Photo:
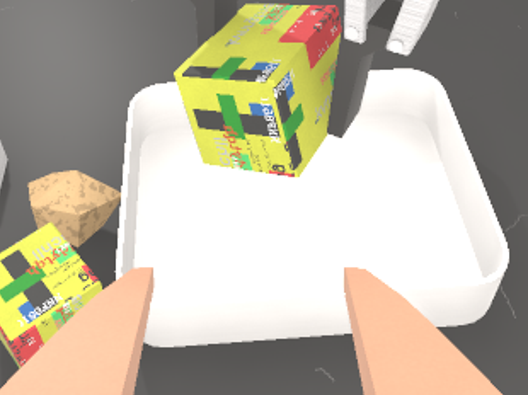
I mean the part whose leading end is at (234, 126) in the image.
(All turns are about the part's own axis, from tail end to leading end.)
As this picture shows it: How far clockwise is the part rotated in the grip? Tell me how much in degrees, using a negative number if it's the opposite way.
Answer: -17
